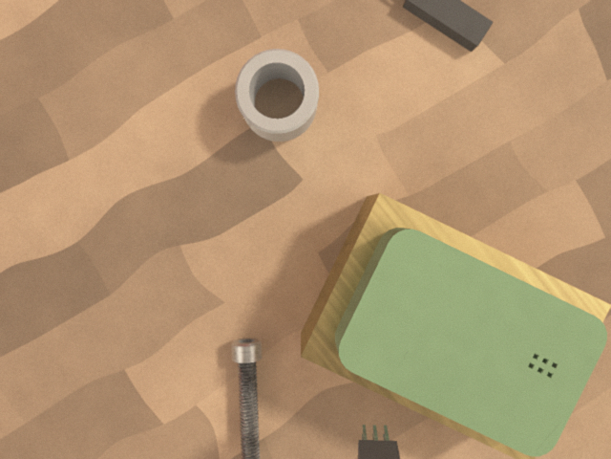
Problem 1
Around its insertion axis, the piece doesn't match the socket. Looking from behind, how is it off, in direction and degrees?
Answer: Counter-clockwise by 25°

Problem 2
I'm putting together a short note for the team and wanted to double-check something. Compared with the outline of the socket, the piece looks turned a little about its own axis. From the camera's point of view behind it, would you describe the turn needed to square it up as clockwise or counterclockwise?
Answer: Clockwise

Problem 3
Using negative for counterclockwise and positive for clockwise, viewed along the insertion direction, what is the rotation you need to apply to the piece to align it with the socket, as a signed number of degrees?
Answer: +25°

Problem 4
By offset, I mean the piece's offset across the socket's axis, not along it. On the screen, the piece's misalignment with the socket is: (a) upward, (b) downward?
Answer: (b) downward

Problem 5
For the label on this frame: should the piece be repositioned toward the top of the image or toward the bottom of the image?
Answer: Top

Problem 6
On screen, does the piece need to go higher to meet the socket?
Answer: Yes

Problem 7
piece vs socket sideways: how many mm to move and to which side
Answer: 41.1 mm, right

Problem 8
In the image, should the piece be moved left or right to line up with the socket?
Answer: Right

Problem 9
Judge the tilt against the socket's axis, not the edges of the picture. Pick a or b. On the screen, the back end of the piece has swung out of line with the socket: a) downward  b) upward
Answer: a
